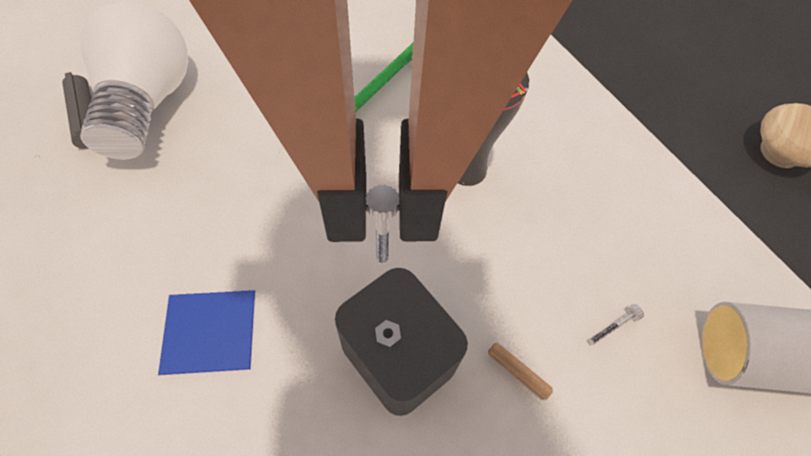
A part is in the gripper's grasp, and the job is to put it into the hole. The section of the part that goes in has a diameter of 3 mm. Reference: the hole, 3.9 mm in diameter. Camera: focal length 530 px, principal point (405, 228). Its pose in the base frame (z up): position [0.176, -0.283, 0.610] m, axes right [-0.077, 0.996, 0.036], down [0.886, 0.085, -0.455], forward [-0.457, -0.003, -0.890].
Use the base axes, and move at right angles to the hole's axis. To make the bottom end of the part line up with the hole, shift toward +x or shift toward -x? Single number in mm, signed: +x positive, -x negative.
1

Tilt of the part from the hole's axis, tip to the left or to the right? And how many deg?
0°

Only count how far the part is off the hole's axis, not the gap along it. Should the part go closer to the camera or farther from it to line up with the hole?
Closer

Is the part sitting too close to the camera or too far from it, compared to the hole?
Too far

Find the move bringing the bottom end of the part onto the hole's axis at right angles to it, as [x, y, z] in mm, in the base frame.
[0.9, 1.9, 0.0]

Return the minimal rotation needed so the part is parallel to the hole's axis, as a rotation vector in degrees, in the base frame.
[0, 4, 0]

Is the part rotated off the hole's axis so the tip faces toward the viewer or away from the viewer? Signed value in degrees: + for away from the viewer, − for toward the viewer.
-4

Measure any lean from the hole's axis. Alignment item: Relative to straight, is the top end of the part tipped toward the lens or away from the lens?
The top end is tipped 4° away from the lens.

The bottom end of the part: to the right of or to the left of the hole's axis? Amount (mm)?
Left, 2 mm

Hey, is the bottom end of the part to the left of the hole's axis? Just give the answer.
Yes
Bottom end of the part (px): (382, 258)
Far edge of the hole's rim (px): (388, 327)
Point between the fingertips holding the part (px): (382, 207)
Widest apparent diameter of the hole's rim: 11 px
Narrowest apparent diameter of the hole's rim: 11 px
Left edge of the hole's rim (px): (382, 333)
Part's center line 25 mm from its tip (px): (382, 203)
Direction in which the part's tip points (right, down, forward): [-0.04, 0.51, 0.86]
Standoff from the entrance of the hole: 64 mm
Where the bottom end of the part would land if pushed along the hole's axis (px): (382, 330)
